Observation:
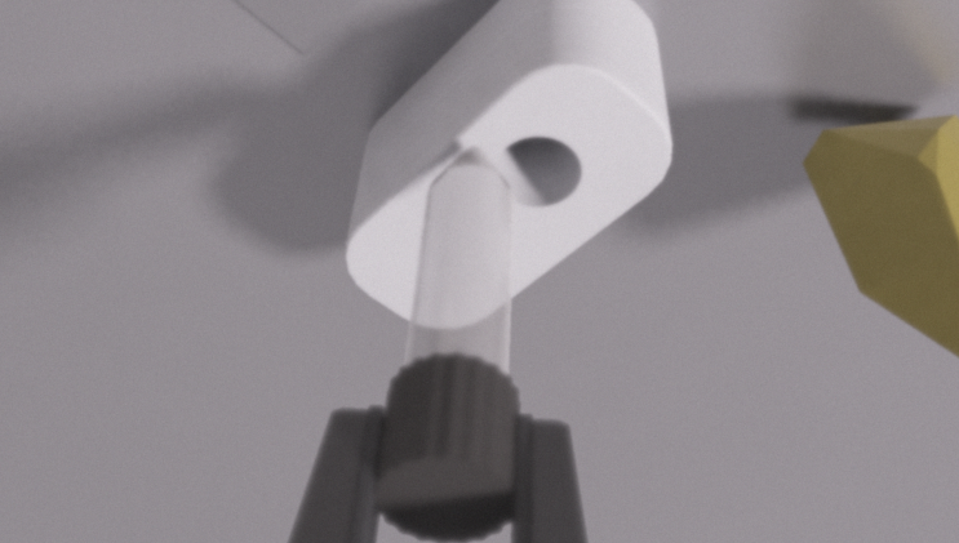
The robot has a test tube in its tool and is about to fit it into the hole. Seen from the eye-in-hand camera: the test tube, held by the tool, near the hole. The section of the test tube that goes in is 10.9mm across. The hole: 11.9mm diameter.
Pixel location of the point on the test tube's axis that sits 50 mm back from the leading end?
[449, 452]
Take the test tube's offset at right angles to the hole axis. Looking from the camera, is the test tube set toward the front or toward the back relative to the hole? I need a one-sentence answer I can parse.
It is set toward the front.
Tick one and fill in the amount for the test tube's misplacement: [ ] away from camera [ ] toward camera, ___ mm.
Toward camera, 4.7 mm
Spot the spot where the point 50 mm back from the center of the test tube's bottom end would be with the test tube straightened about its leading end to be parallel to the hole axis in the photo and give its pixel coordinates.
[450, 452]
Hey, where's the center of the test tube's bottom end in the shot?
[474, 154]
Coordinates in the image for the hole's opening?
[537, 172]
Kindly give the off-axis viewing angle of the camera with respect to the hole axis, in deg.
36 deg
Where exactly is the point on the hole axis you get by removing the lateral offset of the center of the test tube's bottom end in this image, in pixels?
[537, 185]
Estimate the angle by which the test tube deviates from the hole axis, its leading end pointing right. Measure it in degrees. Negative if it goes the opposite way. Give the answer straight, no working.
0
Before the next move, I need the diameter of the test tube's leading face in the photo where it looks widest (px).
21 px
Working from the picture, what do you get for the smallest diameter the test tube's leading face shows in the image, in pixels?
17 px
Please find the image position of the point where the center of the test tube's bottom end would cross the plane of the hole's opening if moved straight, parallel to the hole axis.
[475, 141]
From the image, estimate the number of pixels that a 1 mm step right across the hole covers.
7.4
